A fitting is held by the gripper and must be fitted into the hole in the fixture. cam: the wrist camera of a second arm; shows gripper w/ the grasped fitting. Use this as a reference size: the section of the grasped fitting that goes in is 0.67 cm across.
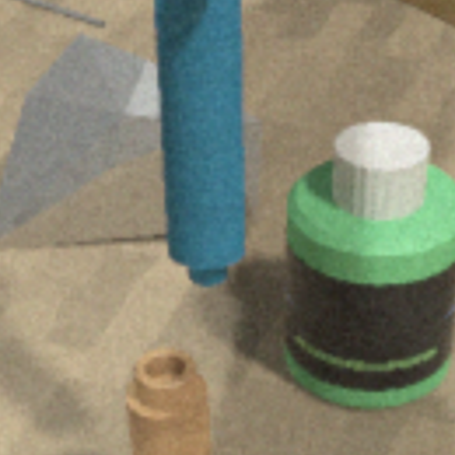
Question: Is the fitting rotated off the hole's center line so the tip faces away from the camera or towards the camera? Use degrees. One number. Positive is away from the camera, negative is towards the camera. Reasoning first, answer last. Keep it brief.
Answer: If it were straight, the fitting would be seen about 55° from end-on
It's seen about 63° from end-on
Its back end leans 63 - 55 = 8° away from the camera, so its tip points towards the camera
Answer: -8

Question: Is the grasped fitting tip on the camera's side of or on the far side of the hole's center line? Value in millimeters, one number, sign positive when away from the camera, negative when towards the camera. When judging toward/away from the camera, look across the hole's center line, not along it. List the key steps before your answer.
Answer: Tip at (207, 278), hole at (164, 366)
Gap along the axis ≈ 15.3 mm
Pushed straight in, it lands at (210, 347)
Its miss has a component of 16.6 px away from the camera
Scale that way ≈ 3.5 px/mm
Offset = 16.6 / 3.5 = 4.7 mm
Answer: 4.7

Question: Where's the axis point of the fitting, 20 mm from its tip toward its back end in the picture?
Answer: (203, 167)

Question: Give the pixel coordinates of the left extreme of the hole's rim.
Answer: (145, 367)

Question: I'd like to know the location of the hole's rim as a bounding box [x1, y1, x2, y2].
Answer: [145, 353, 184, 379]

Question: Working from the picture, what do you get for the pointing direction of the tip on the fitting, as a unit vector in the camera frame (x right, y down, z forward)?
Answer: [0.00, 0.81, 0.58]

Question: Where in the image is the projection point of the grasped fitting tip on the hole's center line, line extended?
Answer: (159, 296)
